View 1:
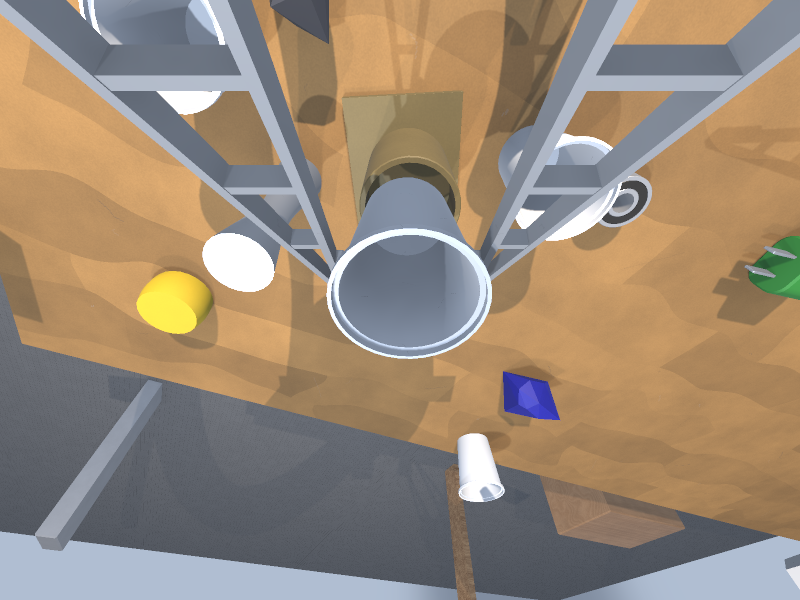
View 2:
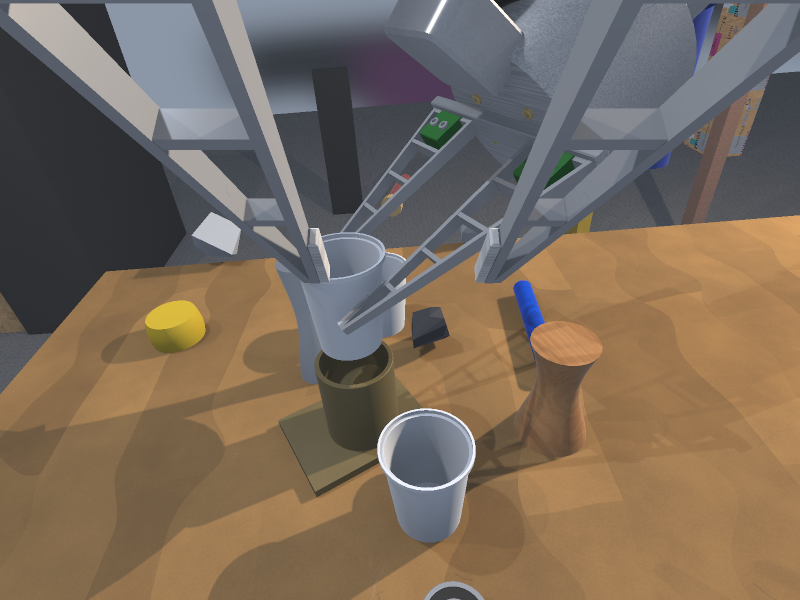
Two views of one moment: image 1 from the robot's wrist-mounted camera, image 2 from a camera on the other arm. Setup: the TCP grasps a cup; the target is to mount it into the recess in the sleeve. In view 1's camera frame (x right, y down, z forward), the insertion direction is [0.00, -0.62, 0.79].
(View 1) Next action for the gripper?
It's lined up and straight, so push it straight in.
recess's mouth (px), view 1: (410, 209)
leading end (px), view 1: (406, 219)
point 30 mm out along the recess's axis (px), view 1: (412, 248)
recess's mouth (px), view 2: (353, 359)
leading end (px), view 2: (351, 339)
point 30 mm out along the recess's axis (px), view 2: (346, 310)
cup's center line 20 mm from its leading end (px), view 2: (346, 306)
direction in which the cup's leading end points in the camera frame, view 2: [0.07, 0.82, 0.57]
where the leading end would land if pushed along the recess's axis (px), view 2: (354, 356)
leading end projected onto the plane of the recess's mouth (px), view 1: (406, 207)
